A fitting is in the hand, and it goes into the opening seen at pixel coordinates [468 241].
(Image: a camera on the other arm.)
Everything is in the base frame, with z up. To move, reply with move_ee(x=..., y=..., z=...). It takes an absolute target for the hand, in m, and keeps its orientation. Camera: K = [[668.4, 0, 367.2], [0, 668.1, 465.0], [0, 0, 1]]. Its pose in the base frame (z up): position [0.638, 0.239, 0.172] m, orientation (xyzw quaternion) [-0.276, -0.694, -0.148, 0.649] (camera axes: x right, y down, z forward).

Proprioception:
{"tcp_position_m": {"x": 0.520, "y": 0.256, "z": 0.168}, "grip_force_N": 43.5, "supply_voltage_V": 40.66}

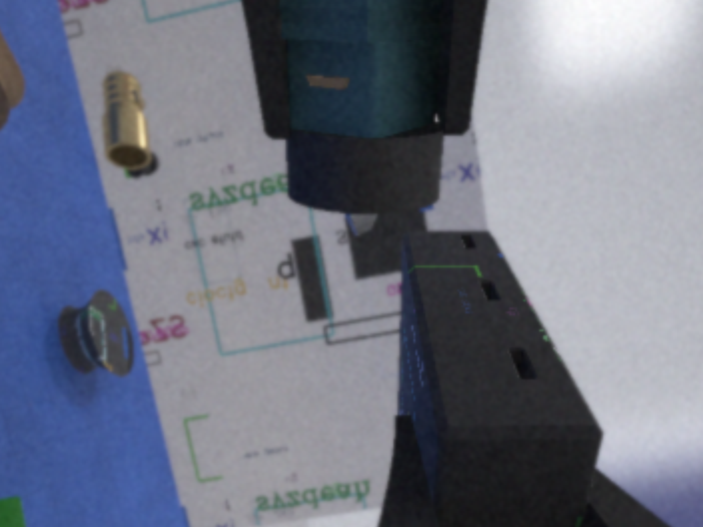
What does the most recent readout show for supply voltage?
40.66 V
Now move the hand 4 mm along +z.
move_ee(x=0.520, y=0.256, z=0.172)
